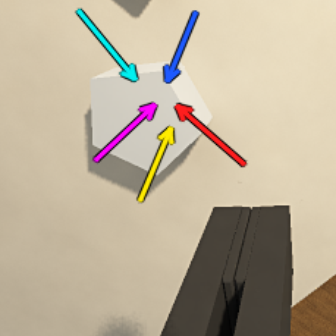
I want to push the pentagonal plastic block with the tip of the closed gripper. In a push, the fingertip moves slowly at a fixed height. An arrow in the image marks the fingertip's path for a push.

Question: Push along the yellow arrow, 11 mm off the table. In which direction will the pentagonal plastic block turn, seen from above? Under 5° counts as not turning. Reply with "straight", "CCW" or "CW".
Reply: CCW

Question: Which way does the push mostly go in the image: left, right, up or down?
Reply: up

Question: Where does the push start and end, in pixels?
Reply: From (140, 199) to (170, 129)
